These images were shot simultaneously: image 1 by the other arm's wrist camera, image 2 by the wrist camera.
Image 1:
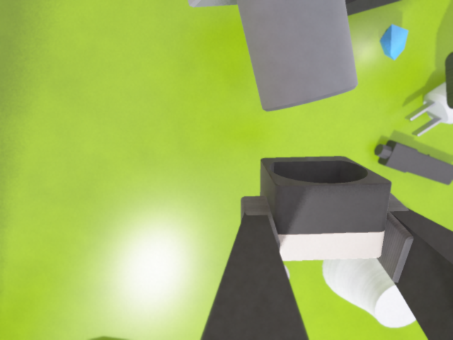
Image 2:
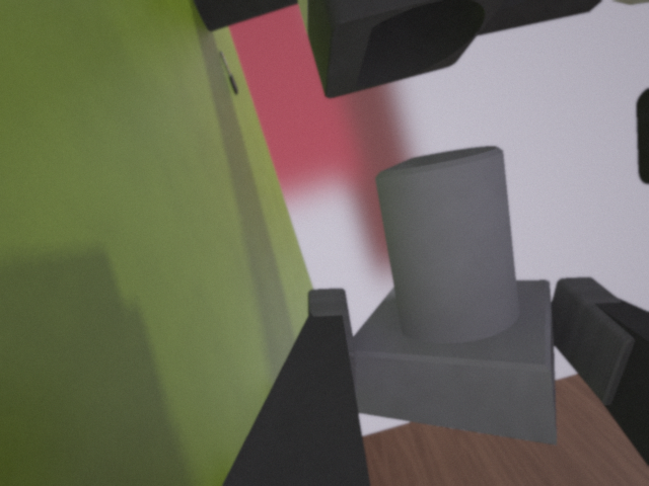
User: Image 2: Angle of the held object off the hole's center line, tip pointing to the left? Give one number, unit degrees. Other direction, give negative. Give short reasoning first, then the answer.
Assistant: Tip at (429, 158)
50 mm back along its center line: (454, 336)
If it were straight, that would be at (484, 348)
The difference has a component of 26.5 px to the left
At about 3.9 px/mm, that's 26.5 / 3.9 = 6.8 mm
Its tail end leans asin(6.8 / 50) = 8° that way, so its tip points to the right
Final answer: -8
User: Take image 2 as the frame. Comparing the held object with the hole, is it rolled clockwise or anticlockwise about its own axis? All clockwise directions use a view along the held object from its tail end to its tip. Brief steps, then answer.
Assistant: Across its tip, its midline runs from (384, 166) to (480, 150)
Matched to the hole, that would run from (382, 168) to (475, 148)
So it's rolled about 34° anticlockwise
Final answer: Anticlockwise
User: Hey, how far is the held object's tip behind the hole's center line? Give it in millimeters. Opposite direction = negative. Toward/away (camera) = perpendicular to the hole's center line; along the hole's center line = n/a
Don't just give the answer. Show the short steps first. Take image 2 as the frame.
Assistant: Image 2: tip at (429, 158), hole at (406, 49)
Image 1: tip at (308, 99), hole at (316, 168)
Let g be the gap along the axis, d the offset away from image 2's camera, and s the offset to the right in image 2
s ≈ -1.8 mm
In image 2 it looks 26.1 mm out along the axis: 0.93 g + 0.37 d = 26.1
In image 1 it looks -4.7 mm across the axis (right is positive): -0.77 d + 0.63 s = -4.7
Solving: g = 26.2 mm, d = 4.6 mm
Final answer: 4.6
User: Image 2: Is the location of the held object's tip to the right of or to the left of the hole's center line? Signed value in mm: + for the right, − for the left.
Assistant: -1.8
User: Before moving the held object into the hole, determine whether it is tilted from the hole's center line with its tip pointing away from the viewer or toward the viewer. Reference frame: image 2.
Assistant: Toward
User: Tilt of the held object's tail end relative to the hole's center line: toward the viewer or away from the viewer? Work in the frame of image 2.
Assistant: Away
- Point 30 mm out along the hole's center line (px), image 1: (322, 89)
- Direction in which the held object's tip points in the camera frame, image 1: [0.26, 0.94, 0.22]
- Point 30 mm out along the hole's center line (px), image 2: (440, 168)
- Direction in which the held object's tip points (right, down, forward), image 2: [-0.20, -0.95, -0.23]
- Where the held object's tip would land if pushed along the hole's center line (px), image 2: (401, 59)
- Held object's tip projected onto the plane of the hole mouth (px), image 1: (303, 168)
